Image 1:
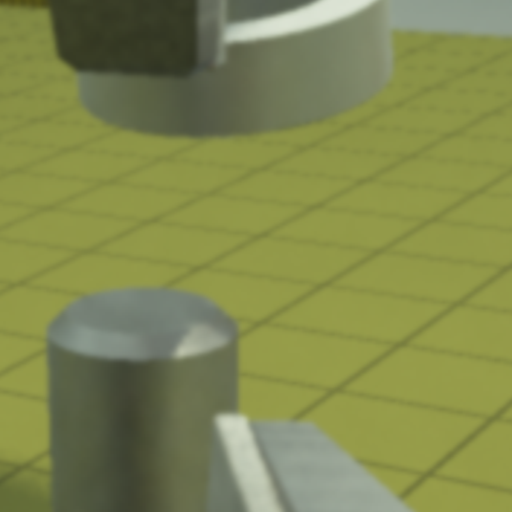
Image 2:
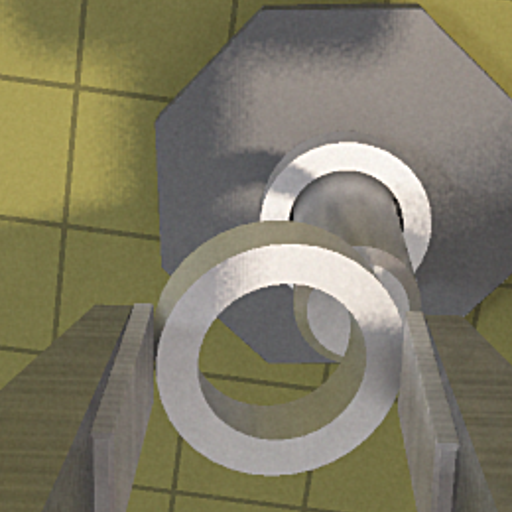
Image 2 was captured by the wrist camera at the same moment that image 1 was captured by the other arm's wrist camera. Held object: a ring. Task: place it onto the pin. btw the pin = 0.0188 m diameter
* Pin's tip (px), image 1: (141,310)
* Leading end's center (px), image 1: (233,81)
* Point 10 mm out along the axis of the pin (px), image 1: (140,211)
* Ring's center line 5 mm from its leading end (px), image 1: (229,33)
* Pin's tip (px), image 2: (358,311)
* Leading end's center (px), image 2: (271,332)
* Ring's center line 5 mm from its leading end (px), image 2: (277,348)
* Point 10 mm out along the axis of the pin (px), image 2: (361,337)
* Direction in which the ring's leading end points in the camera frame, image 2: [-0.15, -0.31, 0.94]
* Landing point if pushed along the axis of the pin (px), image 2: (273,277)
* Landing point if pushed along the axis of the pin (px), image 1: (234,280)
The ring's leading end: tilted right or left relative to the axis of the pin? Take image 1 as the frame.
Right
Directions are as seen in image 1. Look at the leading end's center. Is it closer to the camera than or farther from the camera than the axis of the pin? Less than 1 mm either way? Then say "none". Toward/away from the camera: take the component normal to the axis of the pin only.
Farther
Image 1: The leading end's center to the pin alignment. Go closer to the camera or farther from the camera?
Closer
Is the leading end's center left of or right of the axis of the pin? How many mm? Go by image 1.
9.2 mm right
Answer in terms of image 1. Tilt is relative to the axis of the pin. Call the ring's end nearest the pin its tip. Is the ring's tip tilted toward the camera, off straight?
No.
